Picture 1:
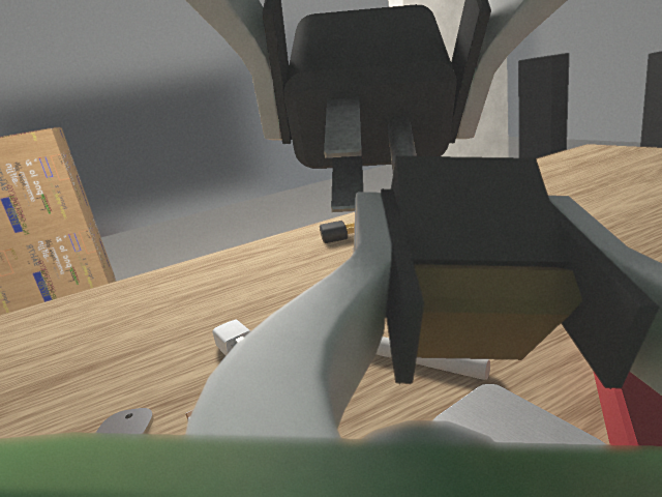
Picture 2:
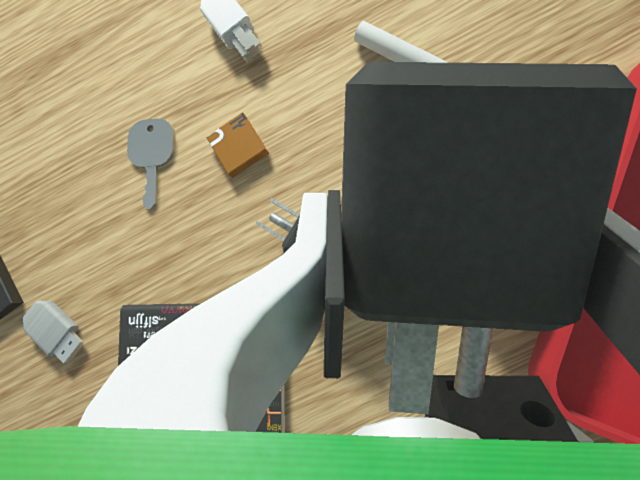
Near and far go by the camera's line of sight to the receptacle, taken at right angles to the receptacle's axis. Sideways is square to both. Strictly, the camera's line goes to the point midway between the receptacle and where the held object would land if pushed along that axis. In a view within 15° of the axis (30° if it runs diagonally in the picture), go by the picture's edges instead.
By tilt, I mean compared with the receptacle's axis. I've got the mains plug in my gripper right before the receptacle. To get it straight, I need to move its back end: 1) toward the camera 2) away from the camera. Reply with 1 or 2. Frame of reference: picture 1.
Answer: 1

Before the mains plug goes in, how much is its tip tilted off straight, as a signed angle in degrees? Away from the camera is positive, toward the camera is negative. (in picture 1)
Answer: -9.0°

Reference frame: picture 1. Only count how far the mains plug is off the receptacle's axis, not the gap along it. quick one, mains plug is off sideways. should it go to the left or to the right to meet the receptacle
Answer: to the right

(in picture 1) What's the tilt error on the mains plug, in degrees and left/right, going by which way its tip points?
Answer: 1.9° right
